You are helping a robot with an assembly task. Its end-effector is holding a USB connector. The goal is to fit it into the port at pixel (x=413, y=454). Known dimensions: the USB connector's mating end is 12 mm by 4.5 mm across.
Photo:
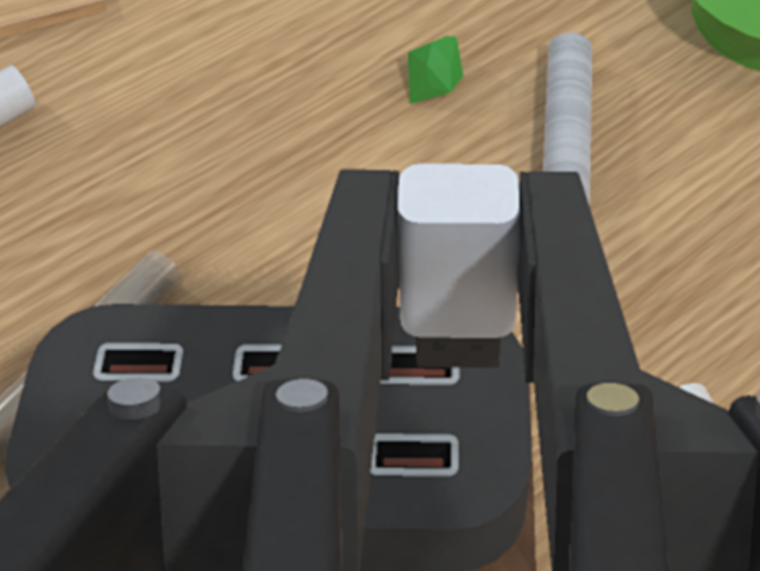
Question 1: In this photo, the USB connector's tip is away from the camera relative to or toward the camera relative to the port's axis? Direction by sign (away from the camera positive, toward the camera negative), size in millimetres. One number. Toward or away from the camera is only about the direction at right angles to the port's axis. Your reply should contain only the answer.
-1.0
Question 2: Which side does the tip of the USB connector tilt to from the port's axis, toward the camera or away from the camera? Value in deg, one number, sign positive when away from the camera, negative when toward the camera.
0
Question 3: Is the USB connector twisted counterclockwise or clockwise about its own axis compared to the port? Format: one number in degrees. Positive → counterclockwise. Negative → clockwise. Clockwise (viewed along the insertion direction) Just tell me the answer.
0
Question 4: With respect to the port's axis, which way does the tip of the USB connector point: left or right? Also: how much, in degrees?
0°
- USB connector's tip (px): (458, 354)
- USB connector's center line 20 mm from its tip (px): (458, 276)
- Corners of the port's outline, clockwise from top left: (376, 440), (451, 441), (451, 469), (374, 468)
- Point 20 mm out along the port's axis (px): (411, 392)
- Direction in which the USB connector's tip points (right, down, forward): [0.01, 0.70, 0.71]
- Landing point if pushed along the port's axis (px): (457, 460)
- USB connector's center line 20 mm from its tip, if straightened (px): (459, 276)
